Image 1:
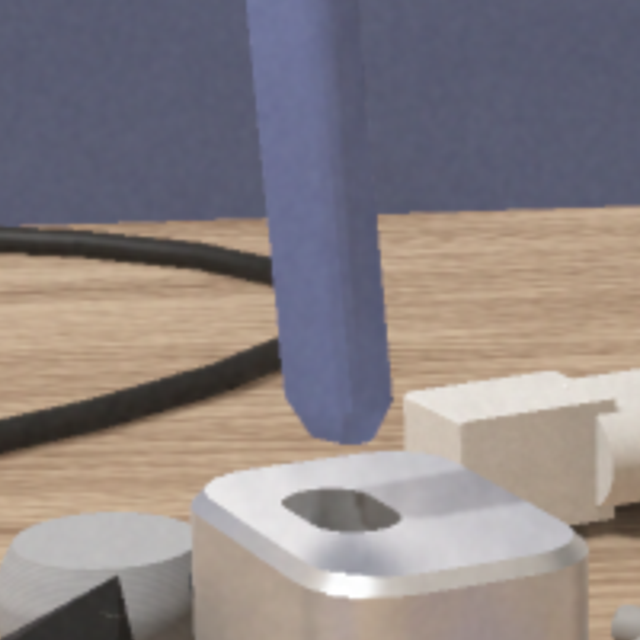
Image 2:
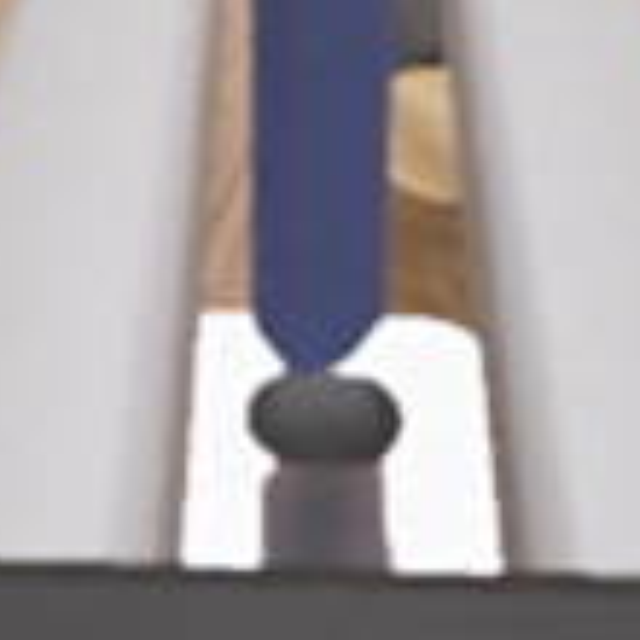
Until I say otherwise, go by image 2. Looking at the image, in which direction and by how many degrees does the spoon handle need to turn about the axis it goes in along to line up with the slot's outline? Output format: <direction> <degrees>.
clockwise 17

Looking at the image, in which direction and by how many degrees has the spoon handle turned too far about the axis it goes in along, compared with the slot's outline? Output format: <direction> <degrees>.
counterclockwise 17

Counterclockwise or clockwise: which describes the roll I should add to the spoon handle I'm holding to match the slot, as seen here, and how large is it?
Clockwise, 17°.

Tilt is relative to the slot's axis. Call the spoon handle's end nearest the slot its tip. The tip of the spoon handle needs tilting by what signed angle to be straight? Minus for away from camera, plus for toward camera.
-4°

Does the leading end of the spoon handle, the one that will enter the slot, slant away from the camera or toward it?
toward

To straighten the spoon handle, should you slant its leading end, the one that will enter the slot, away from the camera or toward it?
away
